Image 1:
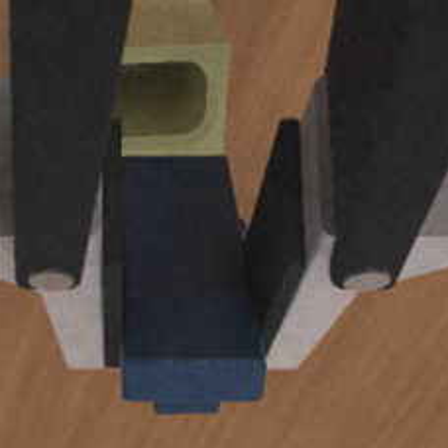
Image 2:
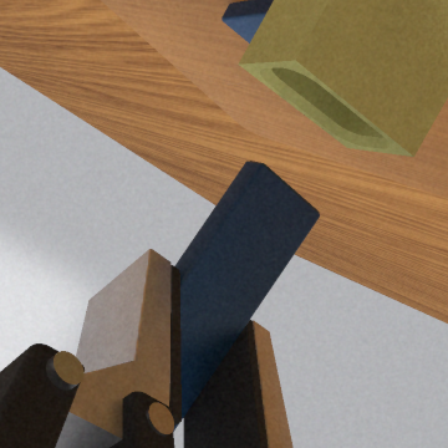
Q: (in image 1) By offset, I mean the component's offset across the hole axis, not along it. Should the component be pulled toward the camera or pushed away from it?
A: pulled
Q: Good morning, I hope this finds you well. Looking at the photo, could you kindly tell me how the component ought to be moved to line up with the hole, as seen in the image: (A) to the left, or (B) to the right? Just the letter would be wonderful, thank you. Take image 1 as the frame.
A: A
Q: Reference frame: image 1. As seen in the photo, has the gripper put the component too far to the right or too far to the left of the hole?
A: It has put it too far to the right.
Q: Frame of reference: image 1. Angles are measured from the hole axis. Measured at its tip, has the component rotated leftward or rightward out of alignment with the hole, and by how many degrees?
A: Rightward, 6°
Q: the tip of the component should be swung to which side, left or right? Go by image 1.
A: left
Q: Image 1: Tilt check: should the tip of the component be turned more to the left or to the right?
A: left
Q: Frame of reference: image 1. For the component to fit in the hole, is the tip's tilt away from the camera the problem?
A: Yes
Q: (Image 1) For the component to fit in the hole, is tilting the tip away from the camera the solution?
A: No
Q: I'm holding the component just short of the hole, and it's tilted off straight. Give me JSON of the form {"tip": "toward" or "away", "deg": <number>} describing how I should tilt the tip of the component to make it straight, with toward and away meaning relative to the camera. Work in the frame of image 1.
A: {"tip": "toward", "deg": 2}
